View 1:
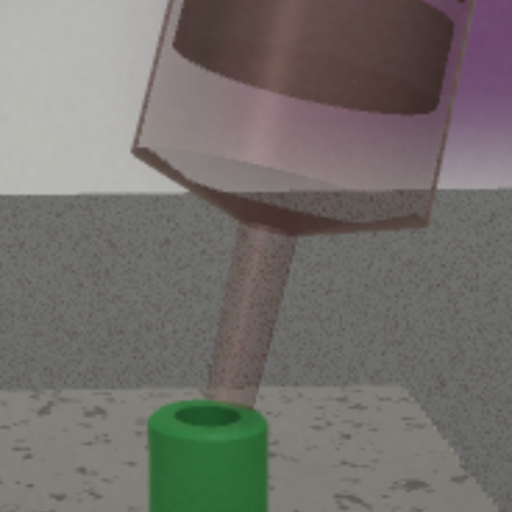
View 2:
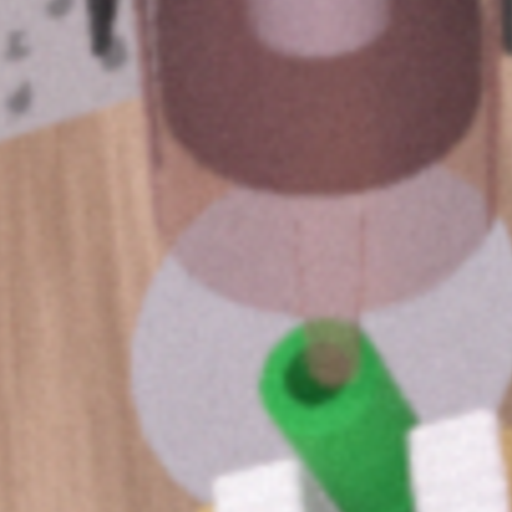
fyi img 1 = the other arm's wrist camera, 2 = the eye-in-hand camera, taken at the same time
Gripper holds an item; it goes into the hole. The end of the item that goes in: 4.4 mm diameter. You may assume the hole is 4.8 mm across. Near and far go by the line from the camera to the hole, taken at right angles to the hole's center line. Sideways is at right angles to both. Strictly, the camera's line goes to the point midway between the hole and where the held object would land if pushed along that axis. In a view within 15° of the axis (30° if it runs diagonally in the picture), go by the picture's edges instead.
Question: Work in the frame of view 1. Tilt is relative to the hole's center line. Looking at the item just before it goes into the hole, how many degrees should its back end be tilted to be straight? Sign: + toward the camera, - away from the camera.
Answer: +17°
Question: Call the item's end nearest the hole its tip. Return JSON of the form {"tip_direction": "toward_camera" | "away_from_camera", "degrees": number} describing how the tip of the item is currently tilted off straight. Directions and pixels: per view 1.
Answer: {"tip_direction": "toward_camera", "degrees": 17}
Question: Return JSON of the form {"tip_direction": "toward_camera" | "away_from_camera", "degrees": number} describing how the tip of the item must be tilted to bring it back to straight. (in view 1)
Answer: {"tip_direction": "away_from_camera", "degrees": 17}
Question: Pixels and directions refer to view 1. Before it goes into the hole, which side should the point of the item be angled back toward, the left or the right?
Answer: It should be angled back toward the right.
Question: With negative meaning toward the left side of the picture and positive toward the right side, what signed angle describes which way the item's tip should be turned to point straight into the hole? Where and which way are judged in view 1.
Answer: +14°
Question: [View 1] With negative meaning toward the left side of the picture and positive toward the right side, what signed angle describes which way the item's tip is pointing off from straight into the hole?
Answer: -14°
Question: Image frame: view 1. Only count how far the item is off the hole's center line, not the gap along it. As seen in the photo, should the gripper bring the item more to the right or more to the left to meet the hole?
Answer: It should bring it more to the left.
